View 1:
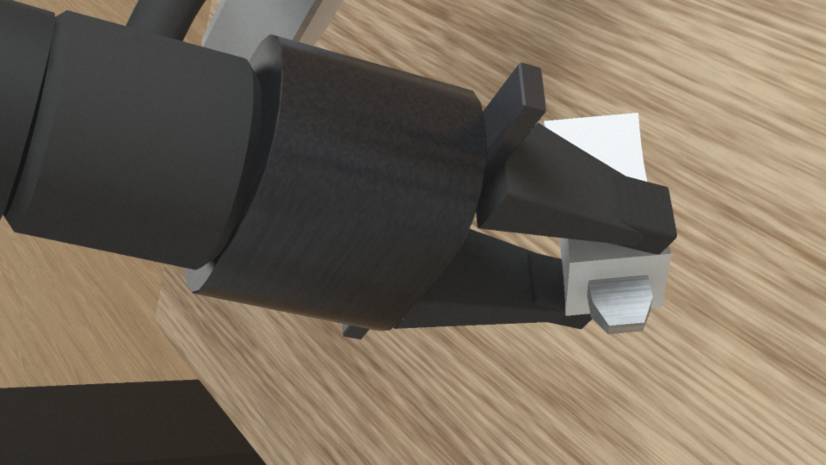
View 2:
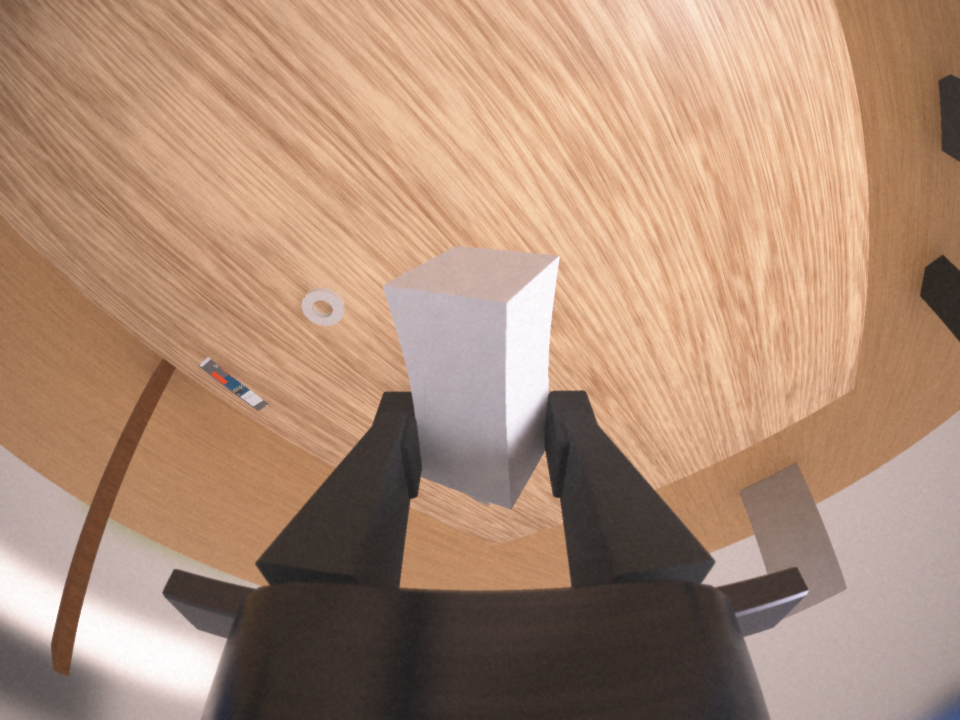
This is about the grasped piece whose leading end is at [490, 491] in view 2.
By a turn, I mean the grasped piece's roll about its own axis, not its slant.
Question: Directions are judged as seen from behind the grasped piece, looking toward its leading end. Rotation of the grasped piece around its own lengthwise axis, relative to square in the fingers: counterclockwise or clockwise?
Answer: clockwise

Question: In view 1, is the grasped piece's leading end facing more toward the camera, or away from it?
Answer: toward

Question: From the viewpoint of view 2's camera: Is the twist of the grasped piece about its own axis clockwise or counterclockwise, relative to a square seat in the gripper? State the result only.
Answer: clockwise

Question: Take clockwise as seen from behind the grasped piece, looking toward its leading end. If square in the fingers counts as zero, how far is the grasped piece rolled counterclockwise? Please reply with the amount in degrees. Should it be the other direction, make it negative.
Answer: -27

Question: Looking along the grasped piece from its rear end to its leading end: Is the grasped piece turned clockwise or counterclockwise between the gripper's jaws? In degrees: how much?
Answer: 27° clockwise
